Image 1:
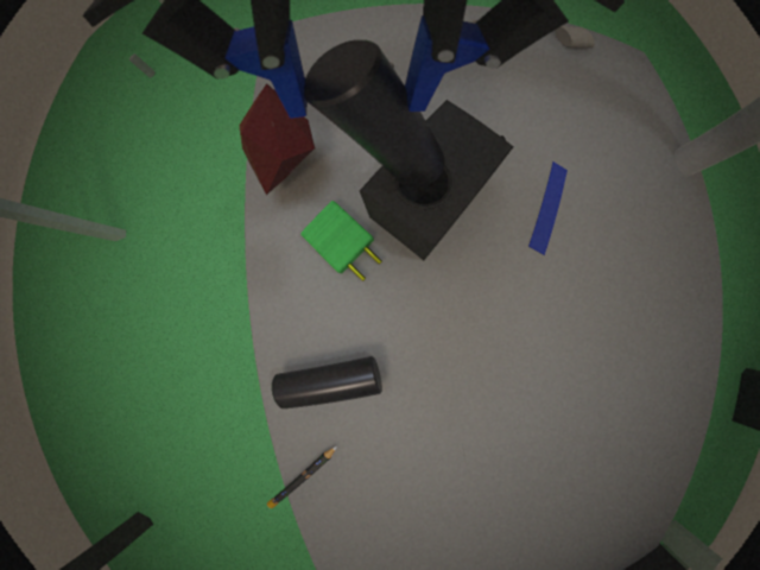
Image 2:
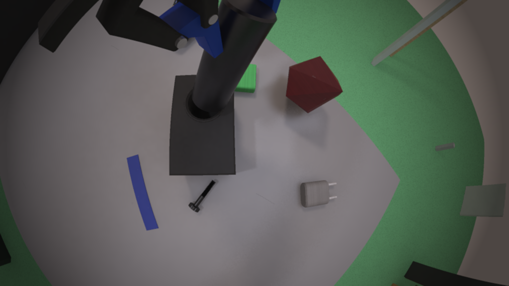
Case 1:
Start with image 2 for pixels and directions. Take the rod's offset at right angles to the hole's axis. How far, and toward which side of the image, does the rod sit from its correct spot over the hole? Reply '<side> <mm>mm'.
right 5mm
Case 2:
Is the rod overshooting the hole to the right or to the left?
right
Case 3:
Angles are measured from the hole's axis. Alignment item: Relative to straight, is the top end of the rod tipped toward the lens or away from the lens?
The top end is tipped 10.3° away from the lens.
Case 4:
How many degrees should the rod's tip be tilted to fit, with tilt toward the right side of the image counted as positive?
19.1°
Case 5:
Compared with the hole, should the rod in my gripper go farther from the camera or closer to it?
It should go farther from the camera.
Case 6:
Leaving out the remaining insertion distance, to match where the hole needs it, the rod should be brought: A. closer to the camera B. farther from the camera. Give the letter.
B
